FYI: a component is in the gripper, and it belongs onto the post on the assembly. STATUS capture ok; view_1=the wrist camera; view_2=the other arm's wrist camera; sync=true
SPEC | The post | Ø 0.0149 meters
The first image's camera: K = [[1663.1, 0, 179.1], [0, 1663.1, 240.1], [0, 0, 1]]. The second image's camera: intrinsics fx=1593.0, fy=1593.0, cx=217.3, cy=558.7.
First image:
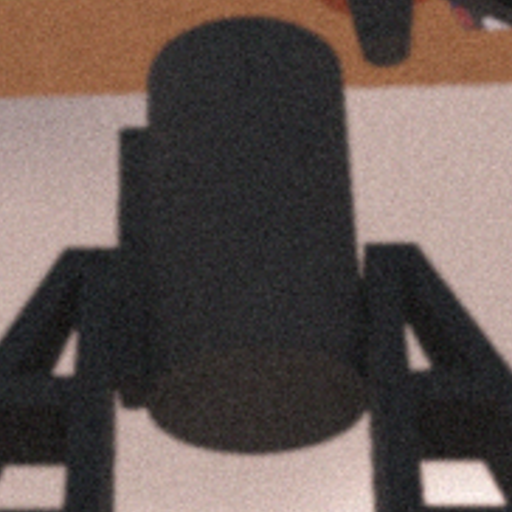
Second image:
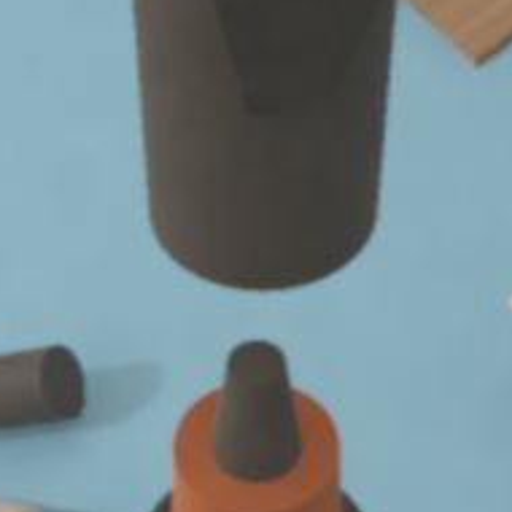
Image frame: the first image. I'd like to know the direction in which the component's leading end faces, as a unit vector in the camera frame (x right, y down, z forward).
[-0.01, -0.83, 0.56]
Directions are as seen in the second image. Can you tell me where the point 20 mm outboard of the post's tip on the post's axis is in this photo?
(257, 159)
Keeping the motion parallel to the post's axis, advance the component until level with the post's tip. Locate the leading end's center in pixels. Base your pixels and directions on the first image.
(243, 55)
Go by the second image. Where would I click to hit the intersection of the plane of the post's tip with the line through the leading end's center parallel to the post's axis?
(262, 235)
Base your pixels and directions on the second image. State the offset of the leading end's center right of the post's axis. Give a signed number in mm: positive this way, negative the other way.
0
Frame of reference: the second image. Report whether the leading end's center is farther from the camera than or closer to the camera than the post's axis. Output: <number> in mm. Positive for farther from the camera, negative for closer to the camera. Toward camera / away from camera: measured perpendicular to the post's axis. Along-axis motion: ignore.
13
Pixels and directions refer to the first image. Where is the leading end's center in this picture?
(244, 79)
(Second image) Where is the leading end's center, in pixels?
(263, 208)
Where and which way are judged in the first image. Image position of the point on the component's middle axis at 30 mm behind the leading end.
(256, 367)
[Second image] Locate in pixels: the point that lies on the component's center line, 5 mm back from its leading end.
(263, 159)
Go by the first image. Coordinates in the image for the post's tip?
(386, 52)
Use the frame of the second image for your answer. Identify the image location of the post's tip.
(256, 362)
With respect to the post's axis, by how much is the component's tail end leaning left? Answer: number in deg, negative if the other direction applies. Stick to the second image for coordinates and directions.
0.0
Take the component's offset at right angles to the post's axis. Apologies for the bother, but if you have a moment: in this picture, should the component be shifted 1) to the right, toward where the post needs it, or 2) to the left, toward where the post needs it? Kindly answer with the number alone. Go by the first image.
1
